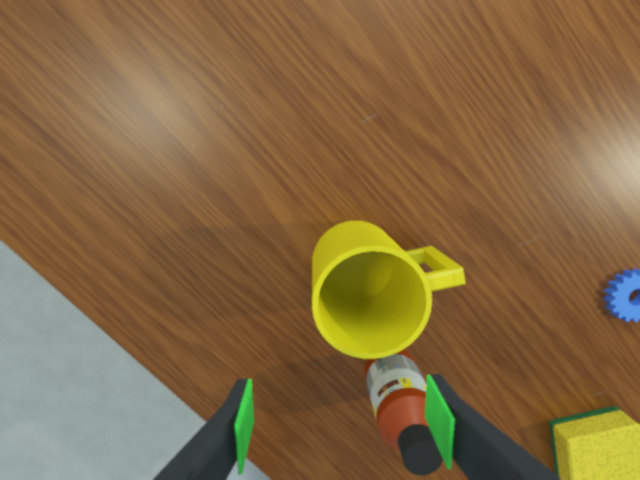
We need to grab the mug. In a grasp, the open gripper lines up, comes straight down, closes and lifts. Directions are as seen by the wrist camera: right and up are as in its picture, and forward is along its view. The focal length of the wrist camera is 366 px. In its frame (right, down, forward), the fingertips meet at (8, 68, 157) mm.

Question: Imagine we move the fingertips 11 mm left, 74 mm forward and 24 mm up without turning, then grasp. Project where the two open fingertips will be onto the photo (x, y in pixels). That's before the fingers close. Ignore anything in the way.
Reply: (256, 310) and (374, 308)

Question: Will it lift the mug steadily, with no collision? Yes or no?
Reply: No

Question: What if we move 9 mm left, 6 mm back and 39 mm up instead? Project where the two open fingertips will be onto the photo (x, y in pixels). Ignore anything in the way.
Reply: (228, 310) and (408, 307)

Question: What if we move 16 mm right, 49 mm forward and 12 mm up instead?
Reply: (298, 340) and (429, 337)

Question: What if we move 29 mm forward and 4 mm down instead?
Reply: (263, 384) and (409, 380)
